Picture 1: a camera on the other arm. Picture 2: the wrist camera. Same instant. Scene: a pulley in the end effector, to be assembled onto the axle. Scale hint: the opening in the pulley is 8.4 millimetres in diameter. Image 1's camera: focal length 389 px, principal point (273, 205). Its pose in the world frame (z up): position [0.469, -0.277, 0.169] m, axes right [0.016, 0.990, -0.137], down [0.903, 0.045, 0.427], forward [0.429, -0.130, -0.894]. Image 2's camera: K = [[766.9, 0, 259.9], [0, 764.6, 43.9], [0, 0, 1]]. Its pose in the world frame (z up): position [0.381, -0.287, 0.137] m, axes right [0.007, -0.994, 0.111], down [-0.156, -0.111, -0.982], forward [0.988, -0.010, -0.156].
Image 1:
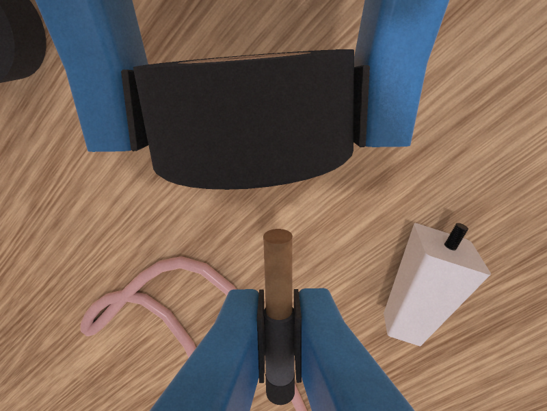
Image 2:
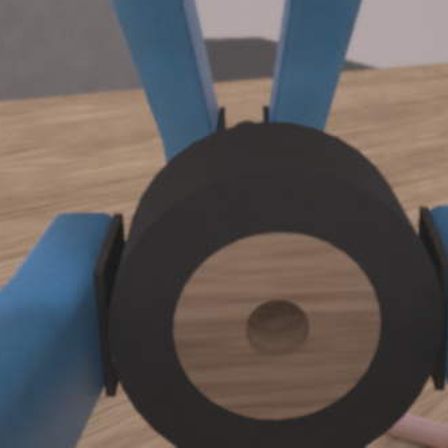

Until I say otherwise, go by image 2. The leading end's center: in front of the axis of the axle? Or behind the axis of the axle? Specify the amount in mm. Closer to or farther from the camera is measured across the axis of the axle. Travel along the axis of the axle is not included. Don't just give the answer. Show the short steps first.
Image 2: leading end at (268, 253), axle at (240, 217)
Image 1: leading end at (254, 156), axle at (277, 236)
Let g be the gap along the axis, d the offset away from image 2's camera, and s the offset to the right in image 2
s ≈ 5.0 mm
In image 2 it looks 5.2 mm out along the axis: 0.35 g + 0.94 d - 0.04 s = 5.2
In image 1 it looks 18.2 mm out along the axis: 0.86 g + 0.52 d + 0.03 s = 18.2
Solving: g = 22.6 mm, d = -2.7 mm
Answer: in front, 2.7 mm

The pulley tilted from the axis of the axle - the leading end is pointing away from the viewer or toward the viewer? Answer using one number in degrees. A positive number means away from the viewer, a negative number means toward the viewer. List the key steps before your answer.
If it were straight, the pulley would be seen about 23° from end-on
It's seen about 27° from end-on
Its tail end leans 27 - 23 = 4° away from the viewer, so its leading end points toward the viewer
Answer: -4
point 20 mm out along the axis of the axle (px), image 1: (276, 163)
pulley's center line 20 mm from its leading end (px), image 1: (245, 63)
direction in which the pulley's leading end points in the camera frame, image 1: [0.07, 0.92, 0.38]
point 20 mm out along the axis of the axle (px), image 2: (236, 261)
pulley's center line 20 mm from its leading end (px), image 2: (276, 323)
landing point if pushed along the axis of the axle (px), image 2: (267, 204)
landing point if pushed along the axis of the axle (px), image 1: (257, 241)
